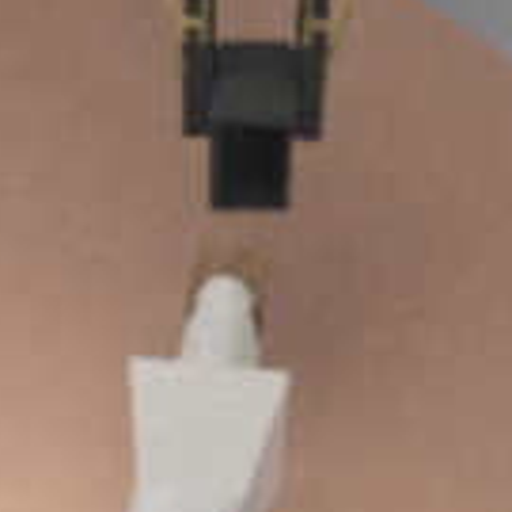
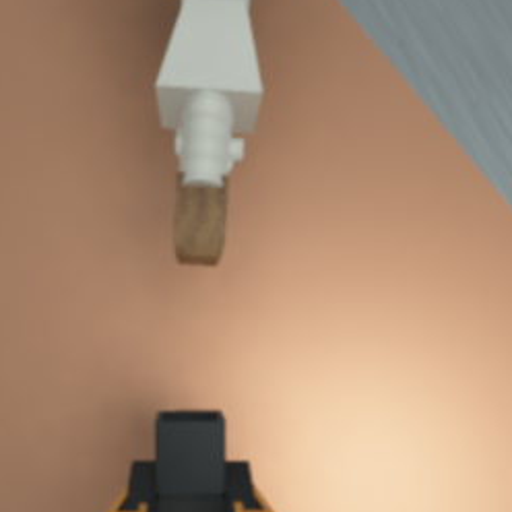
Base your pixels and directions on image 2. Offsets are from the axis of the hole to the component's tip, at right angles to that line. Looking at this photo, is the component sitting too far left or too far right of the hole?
It's sitting too far right.
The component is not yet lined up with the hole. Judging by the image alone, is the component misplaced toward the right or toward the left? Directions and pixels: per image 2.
Toward the right
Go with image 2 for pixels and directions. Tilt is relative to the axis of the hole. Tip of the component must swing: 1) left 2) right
2
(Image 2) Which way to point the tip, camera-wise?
Away from the camera.
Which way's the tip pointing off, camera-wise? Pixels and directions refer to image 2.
Toward the camera.
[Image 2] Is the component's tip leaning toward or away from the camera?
It's leaning toward the camera.
